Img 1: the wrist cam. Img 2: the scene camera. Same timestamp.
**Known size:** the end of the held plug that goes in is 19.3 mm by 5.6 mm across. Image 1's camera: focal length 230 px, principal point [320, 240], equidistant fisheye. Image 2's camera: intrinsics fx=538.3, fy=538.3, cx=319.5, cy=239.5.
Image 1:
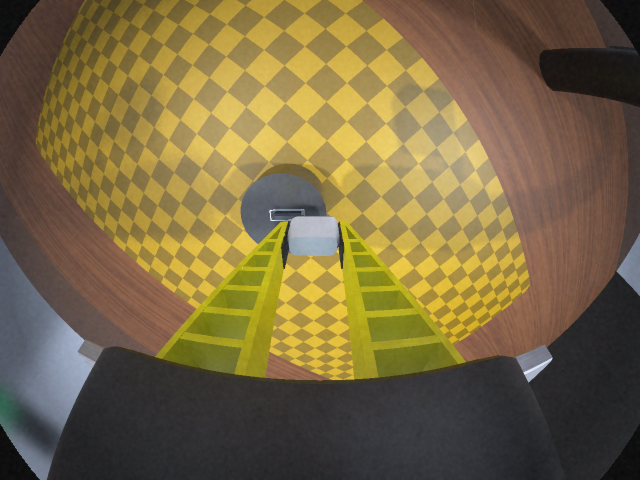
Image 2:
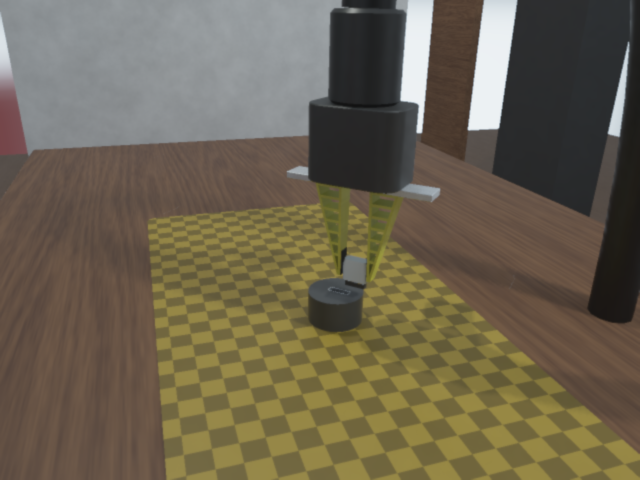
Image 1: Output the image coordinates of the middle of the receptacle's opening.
[287, 215]
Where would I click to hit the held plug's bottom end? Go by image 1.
[314, 220]
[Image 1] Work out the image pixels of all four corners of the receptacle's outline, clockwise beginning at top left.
[270, 210], [303, 210], [304, 219], [271, 219]
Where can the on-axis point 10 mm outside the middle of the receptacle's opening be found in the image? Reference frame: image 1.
[285, 222]
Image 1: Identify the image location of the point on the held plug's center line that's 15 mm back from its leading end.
[313, 233]
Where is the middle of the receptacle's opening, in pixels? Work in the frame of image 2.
[339, 290]
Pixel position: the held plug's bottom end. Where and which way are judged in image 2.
[355, 286]
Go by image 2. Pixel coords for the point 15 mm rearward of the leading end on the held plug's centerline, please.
[356, 271]
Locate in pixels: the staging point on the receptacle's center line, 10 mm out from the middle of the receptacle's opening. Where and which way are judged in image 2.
[339, 281]
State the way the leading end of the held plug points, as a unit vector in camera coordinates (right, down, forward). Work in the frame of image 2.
[-0.02, 0.92, 0.39]
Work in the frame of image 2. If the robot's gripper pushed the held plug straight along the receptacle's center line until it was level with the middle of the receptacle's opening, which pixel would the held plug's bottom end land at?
[355, 294]
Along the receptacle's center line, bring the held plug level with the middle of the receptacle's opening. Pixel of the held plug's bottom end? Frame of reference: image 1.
[314, 214]
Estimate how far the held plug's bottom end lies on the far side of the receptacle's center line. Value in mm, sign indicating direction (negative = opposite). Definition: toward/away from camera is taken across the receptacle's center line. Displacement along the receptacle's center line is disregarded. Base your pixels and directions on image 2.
-6.0
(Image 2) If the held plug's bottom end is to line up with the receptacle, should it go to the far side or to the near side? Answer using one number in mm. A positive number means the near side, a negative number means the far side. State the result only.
-6.0
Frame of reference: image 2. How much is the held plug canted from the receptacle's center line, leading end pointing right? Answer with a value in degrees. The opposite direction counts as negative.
0
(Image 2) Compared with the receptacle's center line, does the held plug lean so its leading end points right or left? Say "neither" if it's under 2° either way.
neither
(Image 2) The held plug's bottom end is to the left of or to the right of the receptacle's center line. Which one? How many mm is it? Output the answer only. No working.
14.9 mm right
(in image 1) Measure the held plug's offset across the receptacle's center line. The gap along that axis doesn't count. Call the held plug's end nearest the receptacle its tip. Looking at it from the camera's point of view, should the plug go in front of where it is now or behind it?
behind
